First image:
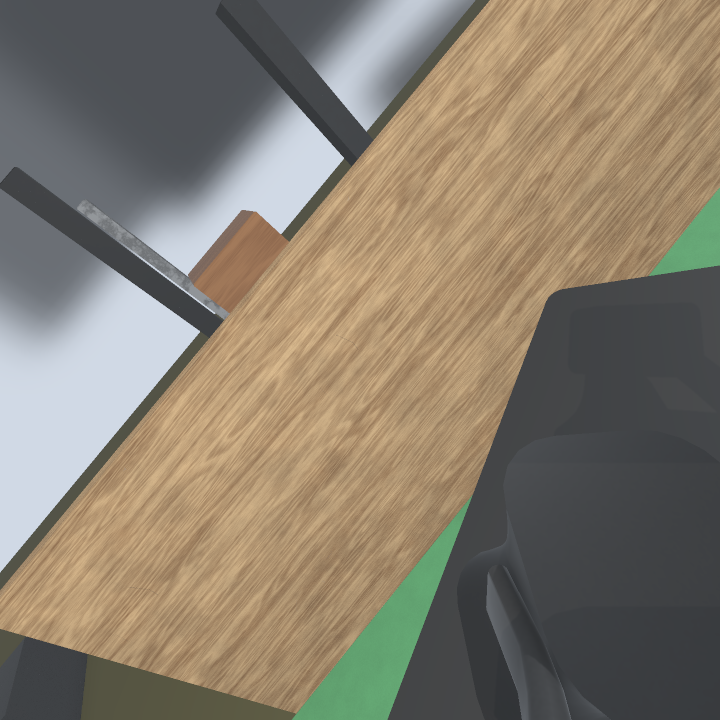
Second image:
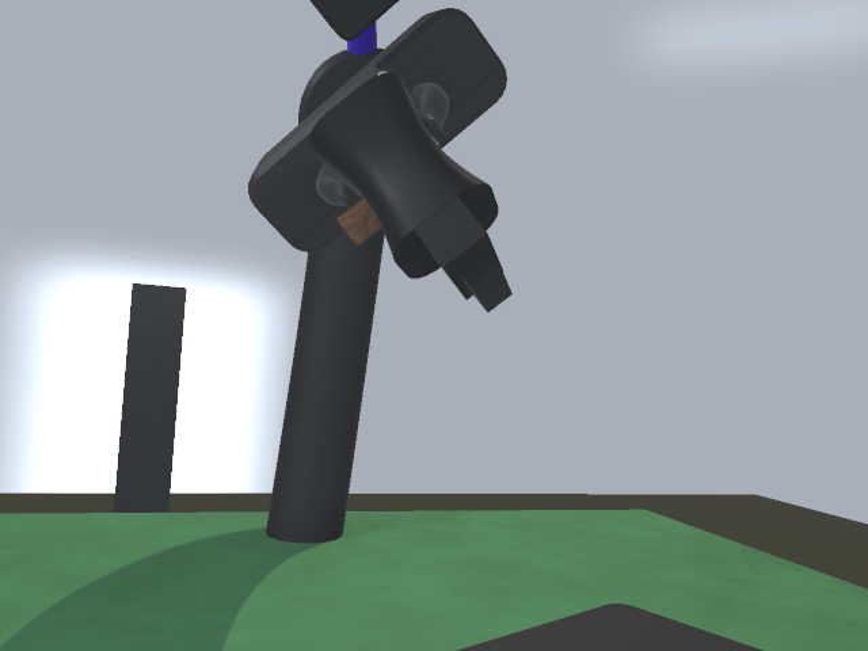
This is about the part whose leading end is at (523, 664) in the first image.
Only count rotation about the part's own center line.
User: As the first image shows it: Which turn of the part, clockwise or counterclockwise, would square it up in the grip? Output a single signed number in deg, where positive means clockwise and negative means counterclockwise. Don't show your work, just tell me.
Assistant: +5.0
